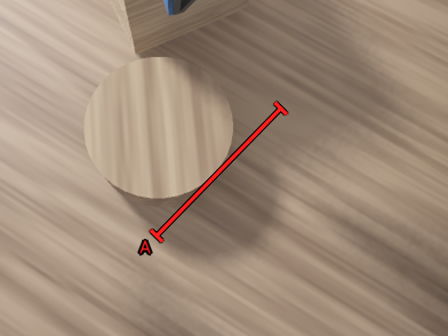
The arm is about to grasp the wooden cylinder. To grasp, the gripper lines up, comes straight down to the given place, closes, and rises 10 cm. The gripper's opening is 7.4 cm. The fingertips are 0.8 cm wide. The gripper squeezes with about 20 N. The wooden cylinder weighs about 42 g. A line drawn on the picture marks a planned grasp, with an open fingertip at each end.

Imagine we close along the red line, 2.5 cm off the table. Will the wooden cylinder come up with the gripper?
No.
